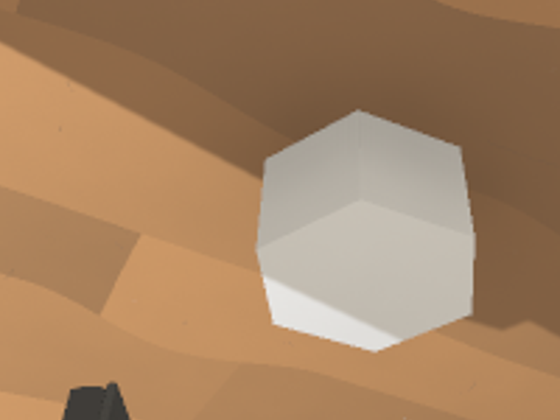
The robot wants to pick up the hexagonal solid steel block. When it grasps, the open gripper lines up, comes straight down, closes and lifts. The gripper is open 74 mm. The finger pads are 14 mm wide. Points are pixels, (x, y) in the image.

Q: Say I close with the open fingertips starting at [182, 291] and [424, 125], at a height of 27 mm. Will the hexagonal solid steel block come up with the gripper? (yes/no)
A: no
